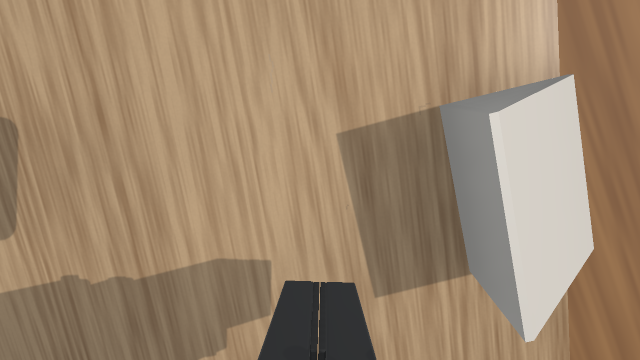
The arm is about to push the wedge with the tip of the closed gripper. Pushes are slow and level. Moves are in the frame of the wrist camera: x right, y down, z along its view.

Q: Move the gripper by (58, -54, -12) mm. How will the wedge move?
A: It slides, and turns clockwise by about 40° (seen from above).

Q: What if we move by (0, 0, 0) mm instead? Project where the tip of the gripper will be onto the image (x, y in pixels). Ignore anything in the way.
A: (318, 317)

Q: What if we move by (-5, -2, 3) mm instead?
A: (301, 306)

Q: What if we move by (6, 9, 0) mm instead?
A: (342, 352)

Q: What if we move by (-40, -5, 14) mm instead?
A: (179, 284)

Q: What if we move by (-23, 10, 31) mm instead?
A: (248, 318)

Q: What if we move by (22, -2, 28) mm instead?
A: (388, 281)

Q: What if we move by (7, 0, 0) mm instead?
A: (346, 317)
